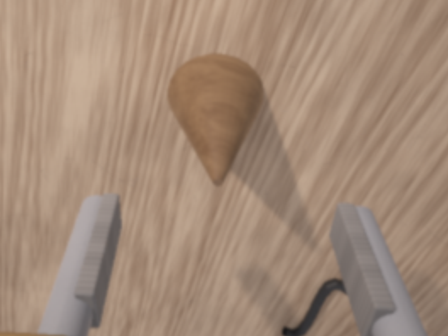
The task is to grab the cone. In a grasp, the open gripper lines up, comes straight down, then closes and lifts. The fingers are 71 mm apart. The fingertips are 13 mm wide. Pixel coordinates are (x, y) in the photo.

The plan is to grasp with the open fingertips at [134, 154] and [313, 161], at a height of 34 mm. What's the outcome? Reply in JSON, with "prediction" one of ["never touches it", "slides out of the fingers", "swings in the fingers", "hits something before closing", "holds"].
{"prediction": "holds"}
